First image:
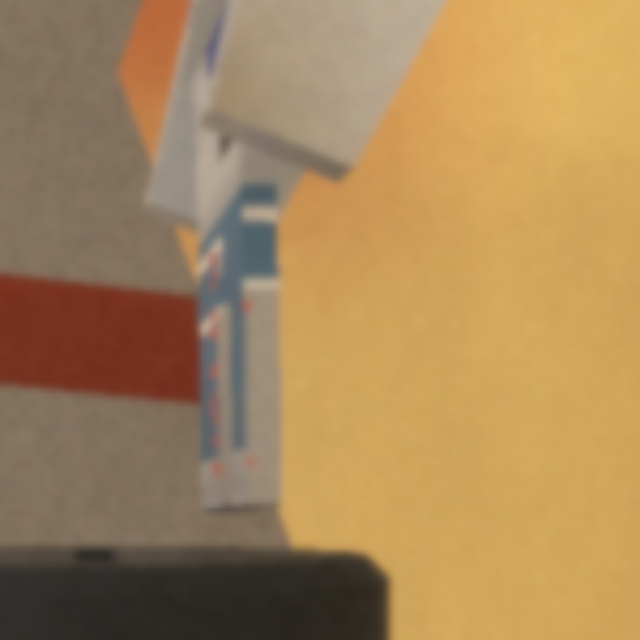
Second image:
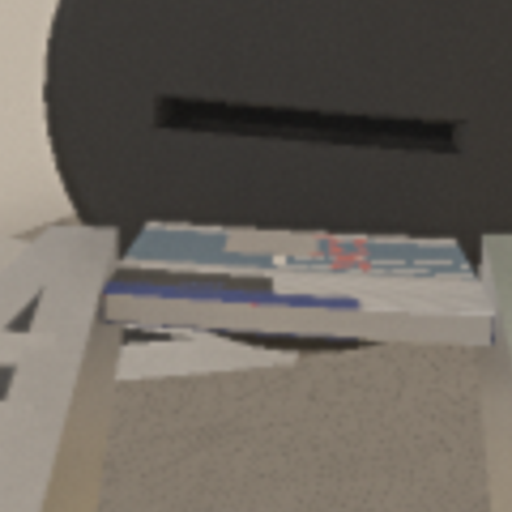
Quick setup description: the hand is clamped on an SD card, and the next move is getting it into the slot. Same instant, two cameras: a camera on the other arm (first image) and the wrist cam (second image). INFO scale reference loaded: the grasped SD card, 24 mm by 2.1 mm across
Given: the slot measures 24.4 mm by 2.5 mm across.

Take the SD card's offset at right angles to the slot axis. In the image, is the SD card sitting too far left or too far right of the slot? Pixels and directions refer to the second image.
Left

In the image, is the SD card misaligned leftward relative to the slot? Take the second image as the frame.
Yes

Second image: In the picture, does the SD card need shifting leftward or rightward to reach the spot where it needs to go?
It needs shifting rightward.

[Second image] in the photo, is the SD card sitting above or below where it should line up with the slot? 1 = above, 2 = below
2

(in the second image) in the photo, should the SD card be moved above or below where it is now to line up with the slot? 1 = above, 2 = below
1

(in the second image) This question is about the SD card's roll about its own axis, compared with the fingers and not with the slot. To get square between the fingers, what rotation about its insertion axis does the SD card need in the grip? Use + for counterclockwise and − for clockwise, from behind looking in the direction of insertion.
2°

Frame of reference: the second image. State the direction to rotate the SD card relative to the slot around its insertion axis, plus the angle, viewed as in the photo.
clockwise, 2°

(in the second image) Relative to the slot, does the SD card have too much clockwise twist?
No.

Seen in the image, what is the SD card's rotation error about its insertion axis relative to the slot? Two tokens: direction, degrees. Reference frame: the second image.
anticlockwise 2
